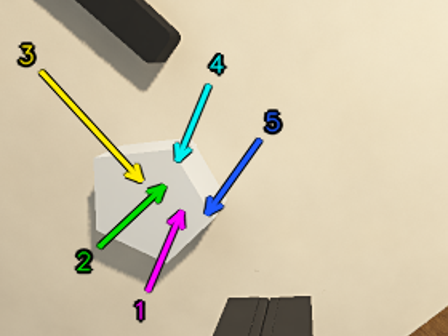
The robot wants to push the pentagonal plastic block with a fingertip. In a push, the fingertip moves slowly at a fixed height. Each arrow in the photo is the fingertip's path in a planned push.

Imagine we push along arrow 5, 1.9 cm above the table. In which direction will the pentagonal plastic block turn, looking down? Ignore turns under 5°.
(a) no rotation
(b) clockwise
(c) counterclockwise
b
